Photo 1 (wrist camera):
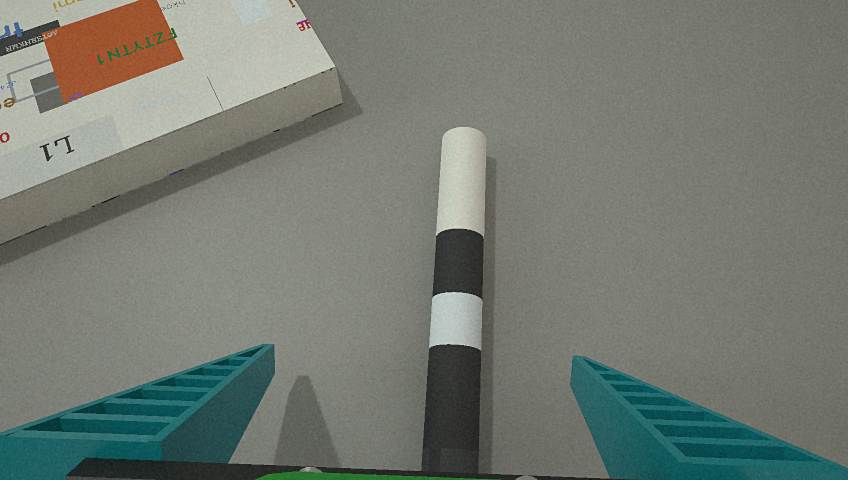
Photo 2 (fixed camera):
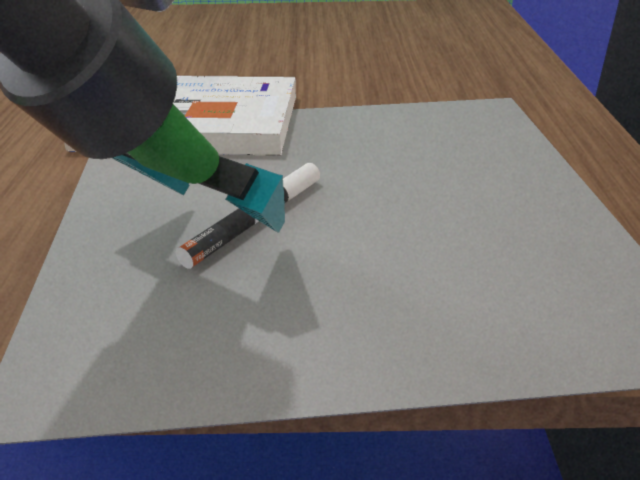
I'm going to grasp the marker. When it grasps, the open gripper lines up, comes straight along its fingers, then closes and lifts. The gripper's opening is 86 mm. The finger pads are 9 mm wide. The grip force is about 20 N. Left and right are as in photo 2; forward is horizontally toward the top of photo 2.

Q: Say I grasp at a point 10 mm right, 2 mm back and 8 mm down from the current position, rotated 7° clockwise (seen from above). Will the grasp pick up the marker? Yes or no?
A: Yes
